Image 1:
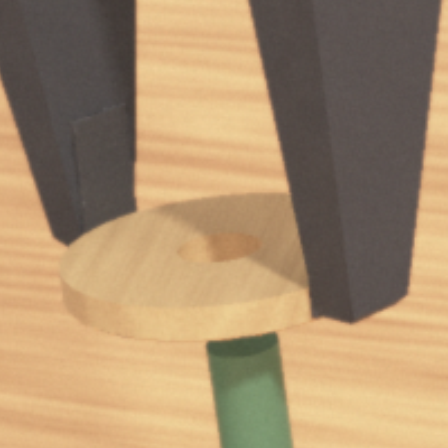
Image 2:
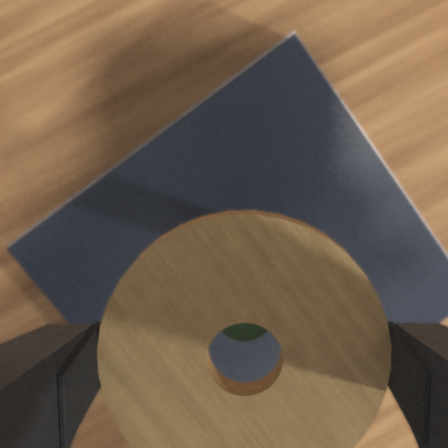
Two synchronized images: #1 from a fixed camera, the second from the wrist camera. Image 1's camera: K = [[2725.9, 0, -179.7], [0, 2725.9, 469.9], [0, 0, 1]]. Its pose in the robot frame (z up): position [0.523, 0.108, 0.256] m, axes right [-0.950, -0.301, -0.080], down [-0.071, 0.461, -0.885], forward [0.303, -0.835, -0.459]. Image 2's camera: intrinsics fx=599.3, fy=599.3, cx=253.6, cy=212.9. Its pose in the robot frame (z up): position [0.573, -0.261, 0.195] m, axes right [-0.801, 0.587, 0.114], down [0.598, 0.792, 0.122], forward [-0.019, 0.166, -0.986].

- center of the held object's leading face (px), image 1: [222, 280]
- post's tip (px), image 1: [242, 342]
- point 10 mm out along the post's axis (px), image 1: [232, 275]
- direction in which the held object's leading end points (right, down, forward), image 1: [0.16, 0.91, 0.39]
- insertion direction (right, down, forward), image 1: [0.19, 0.89, 0.42]
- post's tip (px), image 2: [244, 313]
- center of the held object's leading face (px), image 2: [244, 347]
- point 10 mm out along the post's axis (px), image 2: [244, 336]
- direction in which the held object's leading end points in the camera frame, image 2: [-0.01, -0.14, 0.99]
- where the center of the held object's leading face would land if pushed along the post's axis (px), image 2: [244, 324]
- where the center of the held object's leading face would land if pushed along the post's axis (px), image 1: [232, 347]
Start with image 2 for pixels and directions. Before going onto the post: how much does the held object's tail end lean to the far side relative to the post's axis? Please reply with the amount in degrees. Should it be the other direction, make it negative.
-3
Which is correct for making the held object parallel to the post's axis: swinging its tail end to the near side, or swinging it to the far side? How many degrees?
far side, 3 degrees
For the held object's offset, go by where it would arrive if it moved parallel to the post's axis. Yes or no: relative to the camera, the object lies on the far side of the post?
Yes
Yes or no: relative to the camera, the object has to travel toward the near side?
Yes
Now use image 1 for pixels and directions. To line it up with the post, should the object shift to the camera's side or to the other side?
the other side
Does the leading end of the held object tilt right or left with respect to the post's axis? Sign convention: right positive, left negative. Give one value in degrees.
-2
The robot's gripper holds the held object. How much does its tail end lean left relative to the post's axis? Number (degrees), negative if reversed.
-2
